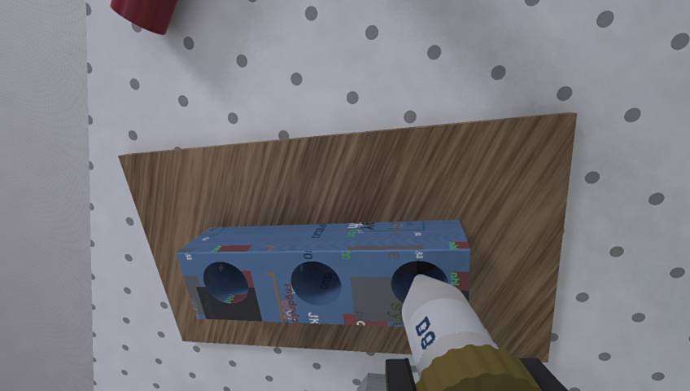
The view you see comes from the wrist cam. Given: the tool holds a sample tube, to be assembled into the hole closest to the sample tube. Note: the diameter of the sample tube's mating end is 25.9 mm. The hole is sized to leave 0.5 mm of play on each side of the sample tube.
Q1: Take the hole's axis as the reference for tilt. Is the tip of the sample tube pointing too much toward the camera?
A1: No

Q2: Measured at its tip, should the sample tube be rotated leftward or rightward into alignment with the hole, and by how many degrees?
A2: Rightward, 11.1°

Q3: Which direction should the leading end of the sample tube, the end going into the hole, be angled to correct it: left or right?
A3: right

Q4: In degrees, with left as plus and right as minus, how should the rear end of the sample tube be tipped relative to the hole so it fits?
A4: +11.1°

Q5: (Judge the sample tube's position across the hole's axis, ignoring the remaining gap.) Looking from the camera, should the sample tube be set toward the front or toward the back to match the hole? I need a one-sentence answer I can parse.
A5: It should be set toward the back.
